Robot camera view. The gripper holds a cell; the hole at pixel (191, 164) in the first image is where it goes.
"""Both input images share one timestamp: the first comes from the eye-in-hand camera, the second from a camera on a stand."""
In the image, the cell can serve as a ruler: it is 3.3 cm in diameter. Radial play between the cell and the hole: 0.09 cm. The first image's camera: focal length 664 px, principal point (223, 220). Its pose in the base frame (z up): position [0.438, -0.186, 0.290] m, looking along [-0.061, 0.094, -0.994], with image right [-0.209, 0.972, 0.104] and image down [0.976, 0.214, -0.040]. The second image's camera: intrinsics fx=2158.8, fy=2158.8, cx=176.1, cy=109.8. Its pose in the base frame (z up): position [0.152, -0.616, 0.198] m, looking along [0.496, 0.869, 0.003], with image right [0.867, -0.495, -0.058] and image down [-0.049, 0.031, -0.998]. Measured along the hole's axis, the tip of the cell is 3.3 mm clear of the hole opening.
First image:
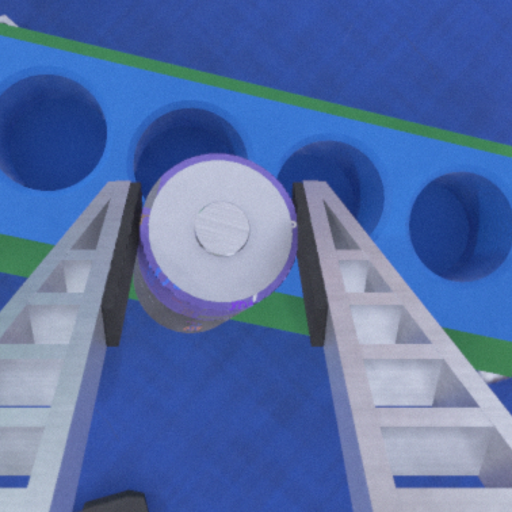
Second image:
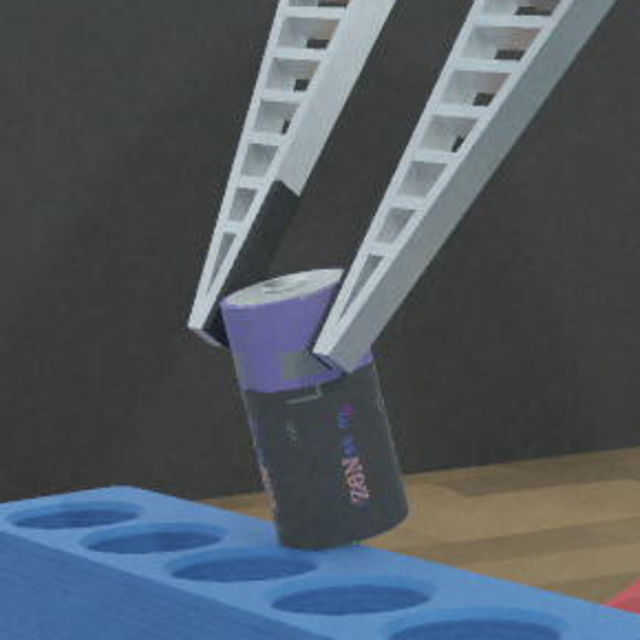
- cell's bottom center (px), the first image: (190, 276)
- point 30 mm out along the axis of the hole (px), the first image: (198, 149)
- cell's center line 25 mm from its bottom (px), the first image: (200, 260)
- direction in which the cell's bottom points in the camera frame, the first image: [-0.15, 0.24, 0.96]
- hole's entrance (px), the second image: (244, 563)
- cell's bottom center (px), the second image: (343, 526)
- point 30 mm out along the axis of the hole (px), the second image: (237, 436)
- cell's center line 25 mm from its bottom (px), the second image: (320, 428)
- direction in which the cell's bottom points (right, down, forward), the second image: [0.24, 0.97, 0.09]
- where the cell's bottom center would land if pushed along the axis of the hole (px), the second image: (344, 539)
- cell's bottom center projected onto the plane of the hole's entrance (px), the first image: (189, 275)
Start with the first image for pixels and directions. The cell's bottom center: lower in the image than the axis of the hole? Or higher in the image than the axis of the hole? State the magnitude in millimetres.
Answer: 33.3 mm lower
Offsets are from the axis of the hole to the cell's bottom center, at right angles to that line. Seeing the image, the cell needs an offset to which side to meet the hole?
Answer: The right
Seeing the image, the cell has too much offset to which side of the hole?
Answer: The left
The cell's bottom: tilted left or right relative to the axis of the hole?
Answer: left
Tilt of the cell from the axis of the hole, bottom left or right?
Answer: left
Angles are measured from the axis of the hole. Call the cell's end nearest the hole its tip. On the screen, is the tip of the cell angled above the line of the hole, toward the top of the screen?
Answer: No
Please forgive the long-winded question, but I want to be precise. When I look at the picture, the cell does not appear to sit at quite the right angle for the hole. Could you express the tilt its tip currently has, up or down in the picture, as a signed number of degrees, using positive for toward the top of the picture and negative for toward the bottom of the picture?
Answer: -11°
